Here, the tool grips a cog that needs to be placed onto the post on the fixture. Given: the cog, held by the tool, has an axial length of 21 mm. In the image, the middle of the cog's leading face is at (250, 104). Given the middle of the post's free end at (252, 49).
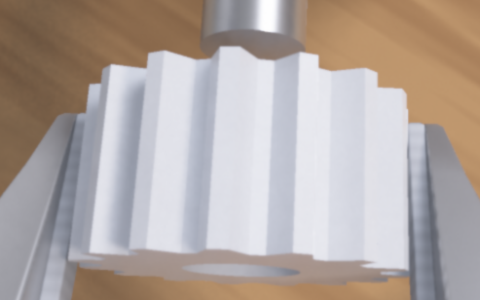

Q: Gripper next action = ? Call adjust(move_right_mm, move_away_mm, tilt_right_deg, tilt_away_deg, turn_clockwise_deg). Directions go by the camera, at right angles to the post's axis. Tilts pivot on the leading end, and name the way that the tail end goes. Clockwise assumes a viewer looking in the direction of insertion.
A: adjust(-0.1, 0.1, 0, 0, 0)
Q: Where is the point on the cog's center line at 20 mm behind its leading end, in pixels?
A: (241, 265)
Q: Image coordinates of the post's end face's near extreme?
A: (253, 29)
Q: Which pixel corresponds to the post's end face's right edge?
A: (305, 52)
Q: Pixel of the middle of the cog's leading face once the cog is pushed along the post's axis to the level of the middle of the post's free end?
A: (253, 49)
